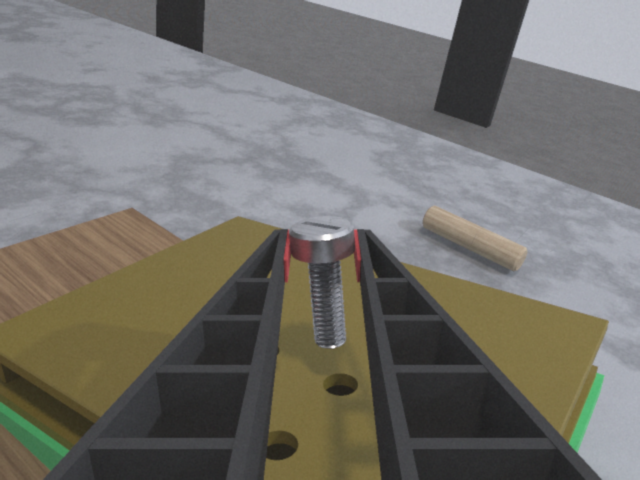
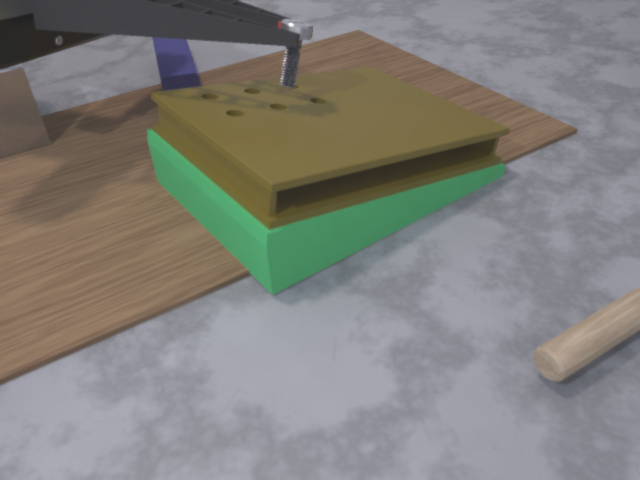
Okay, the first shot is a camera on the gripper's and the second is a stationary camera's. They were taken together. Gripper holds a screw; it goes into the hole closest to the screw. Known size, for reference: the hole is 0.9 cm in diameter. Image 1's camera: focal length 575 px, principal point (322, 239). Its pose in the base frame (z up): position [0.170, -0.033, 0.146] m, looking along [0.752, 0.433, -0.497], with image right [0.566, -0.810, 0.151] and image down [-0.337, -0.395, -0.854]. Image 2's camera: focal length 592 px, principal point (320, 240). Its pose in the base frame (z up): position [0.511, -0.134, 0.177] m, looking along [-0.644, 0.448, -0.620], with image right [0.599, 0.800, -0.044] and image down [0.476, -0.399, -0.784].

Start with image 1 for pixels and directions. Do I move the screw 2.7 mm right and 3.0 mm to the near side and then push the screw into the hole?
Not yet. Tilt the screw's rear end 4.5 degrees right and 3.5 degrees to the near side, pivoting on its tip. Then make that move, and guide it straight in.

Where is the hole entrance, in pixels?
(340, 384)

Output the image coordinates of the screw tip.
(330, 341)

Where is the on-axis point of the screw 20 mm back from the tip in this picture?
(324, 268)

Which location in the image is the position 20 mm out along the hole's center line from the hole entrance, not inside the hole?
(341, 316)

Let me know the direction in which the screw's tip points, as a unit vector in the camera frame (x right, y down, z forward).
[0.08, 0.93, 0.35]

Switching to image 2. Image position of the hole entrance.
(278, 106)

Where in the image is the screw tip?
(287, 85)

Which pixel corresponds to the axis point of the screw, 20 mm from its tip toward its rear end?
(293, 45)

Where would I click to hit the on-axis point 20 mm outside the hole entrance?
(281, 67)

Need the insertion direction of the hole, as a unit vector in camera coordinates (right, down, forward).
[-0.10, 0.84, 0.53]

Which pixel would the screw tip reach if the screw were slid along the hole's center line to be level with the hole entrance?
(285, 106)

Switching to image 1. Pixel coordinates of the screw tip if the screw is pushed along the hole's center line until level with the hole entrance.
(330, 376)
